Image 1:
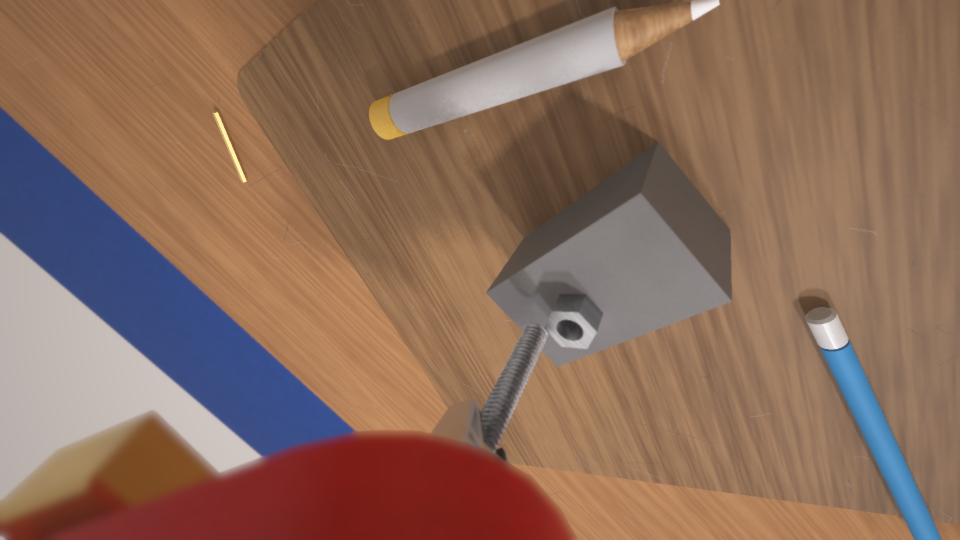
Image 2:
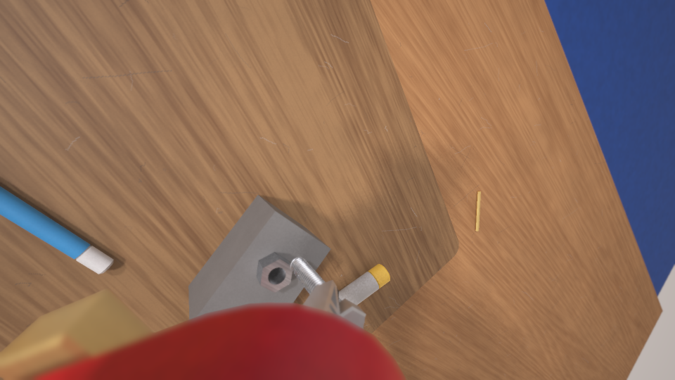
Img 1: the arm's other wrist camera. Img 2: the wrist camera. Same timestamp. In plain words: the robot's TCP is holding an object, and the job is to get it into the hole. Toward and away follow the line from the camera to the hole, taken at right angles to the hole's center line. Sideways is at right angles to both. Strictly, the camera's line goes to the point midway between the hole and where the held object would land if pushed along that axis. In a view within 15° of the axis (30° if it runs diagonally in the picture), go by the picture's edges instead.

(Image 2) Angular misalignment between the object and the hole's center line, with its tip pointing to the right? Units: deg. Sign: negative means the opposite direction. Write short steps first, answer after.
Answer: Tip at (297, 264)
30 mm back along its center line: (323, 295)
If it were straight, that would be at (323, 295)
The difference has a component of 0.0 px to the right
At about 2.64 px/mm, that's 0.0 / 2.64 = 0.0 mm
Its back end leans asin(0.0 / 30) = 0° that way
Answer: 0
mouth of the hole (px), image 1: (569, 330)
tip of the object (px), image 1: (536, 332)
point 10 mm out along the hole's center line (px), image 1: (560, 352)
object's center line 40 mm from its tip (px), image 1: (485, 436)
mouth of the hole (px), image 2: (277, 276)
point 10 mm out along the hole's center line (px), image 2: (283, 286)
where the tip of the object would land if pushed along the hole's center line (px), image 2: (297, 263)
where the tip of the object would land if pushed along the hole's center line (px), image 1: (537, 329)
